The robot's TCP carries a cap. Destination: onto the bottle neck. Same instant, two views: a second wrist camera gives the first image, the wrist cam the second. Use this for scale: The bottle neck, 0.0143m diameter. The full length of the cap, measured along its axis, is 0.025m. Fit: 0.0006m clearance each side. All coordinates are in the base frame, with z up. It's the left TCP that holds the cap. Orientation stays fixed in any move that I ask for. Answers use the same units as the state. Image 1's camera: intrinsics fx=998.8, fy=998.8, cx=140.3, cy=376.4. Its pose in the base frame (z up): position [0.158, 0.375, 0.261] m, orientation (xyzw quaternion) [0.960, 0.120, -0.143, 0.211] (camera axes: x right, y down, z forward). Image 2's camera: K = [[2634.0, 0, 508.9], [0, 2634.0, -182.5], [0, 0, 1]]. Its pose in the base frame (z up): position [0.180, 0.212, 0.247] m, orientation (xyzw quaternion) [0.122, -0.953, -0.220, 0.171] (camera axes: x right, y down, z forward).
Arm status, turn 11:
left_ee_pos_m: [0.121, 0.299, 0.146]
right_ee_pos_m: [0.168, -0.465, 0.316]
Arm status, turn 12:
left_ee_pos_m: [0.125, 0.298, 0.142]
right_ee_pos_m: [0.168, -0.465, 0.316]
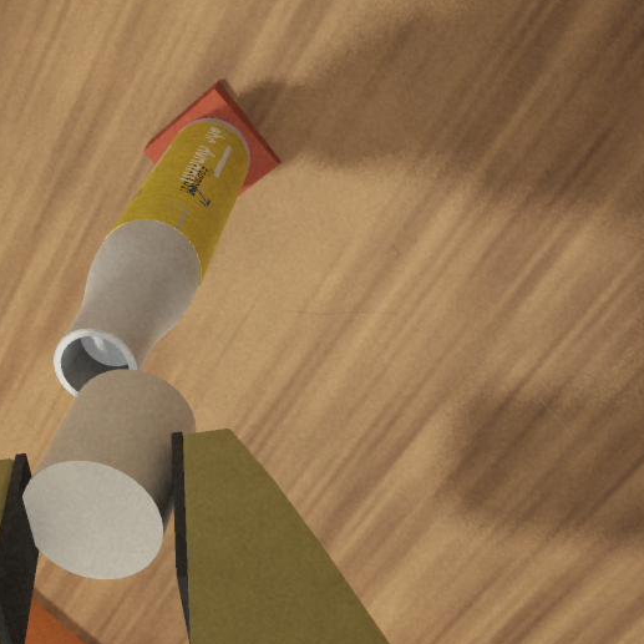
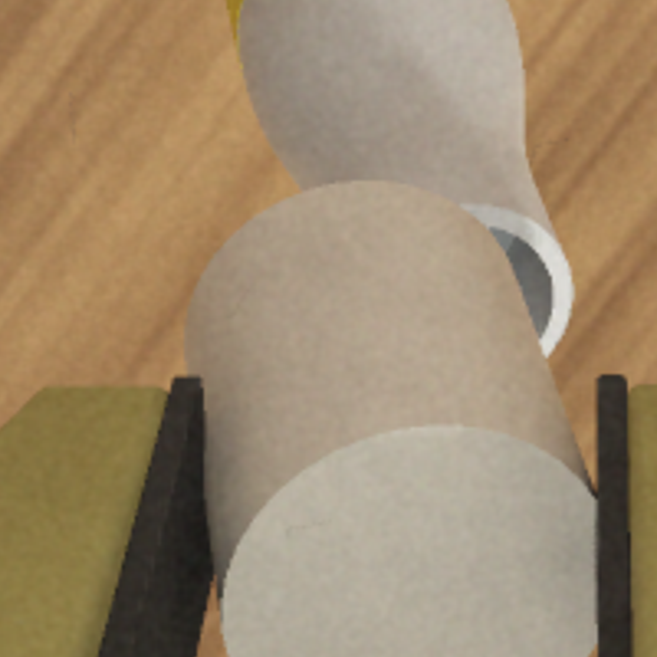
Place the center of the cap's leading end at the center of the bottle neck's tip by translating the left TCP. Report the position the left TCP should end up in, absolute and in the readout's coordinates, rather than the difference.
[0.115, 0.301, 0.134]
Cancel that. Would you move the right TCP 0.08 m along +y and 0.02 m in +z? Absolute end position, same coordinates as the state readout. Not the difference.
[0.168, -0.385, 0.336]
